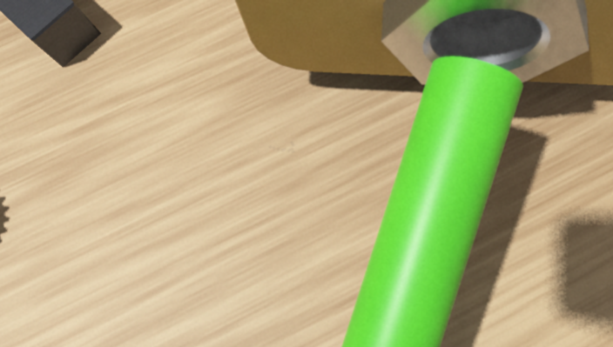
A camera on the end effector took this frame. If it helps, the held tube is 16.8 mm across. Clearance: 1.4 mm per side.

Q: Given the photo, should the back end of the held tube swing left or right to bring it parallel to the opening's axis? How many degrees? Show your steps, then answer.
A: Tip at (476, 76)
30 mm back along its center line: (426, 232)
If it were straight, that would be at (475, 237)
The difference has a component of 50.6 px left
At about 5.76 px/mm, that's 50.6 / 5.76 = 8.8 mm
Its back end leans asin(8.8 / 30) = 17° that way, so its tip points right
Final answer: 17° right
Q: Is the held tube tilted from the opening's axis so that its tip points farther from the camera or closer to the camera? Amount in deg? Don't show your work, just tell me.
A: 8° closer
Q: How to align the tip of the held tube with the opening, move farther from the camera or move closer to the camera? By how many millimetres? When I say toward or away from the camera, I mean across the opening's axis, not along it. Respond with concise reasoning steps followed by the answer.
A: Tip at (476, 76), opening at (484, 45)
Gap along the axis ≈ 4.8 mm
Pushed straight in, it lands at (476, 52)
Its miss has a component of 6.3 px farther from the camera
Scale that way ≈ 2.87 px/mm
Offset = 6.3 / 2.87 = 2.2 mm
Final answer: 2.2 mm closer
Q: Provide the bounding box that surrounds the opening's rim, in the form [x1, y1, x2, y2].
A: [429, 13, 542, 72]
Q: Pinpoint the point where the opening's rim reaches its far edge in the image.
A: (484, 71)
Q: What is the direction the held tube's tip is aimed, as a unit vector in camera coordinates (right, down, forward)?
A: [0.30, -0.95, 0.00]
